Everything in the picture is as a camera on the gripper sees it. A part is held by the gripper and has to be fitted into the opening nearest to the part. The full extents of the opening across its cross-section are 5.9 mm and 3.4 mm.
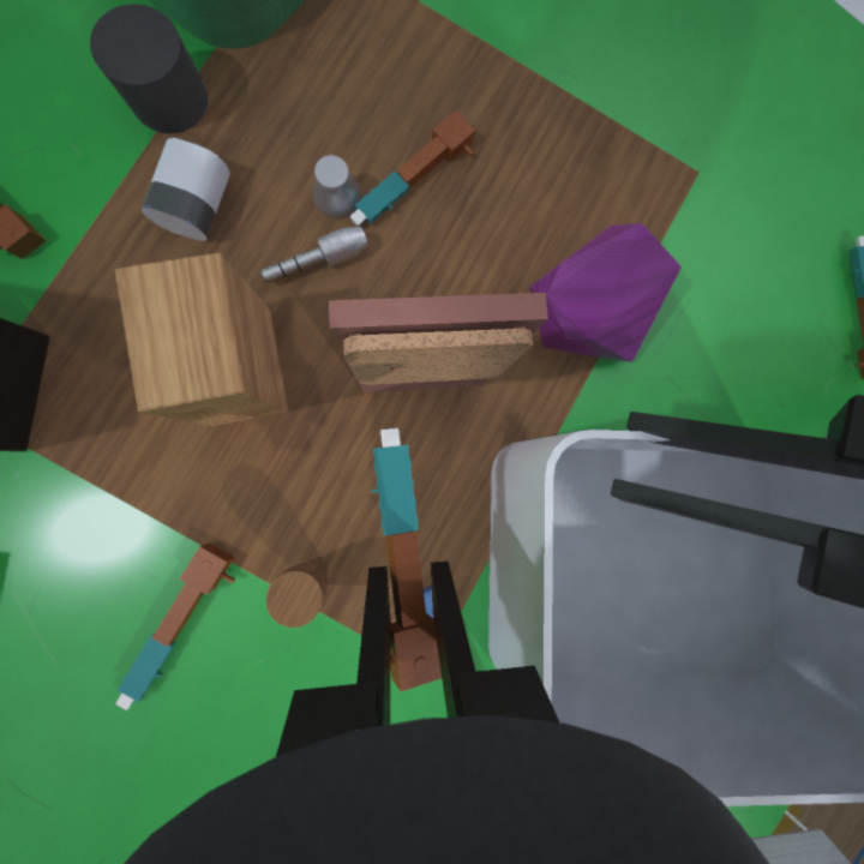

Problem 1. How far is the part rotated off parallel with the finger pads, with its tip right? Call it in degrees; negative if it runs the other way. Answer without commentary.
-3
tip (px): [388, 429]
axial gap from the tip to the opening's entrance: 18.8 mm
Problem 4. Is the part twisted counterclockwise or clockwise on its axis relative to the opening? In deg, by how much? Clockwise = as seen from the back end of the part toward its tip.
Can't tell exactly from this view: probably between 27 degrees clockwise and 4 degrees counterclockwise. I'd look again from closer, or from another side.
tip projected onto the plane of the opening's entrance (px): [384, 369]
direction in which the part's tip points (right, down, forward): [-0.13, -0.99, 0.08]
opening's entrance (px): [397, 368]
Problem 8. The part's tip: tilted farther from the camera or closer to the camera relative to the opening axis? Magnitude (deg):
farther, 1 degree
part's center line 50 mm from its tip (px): [408, 595]
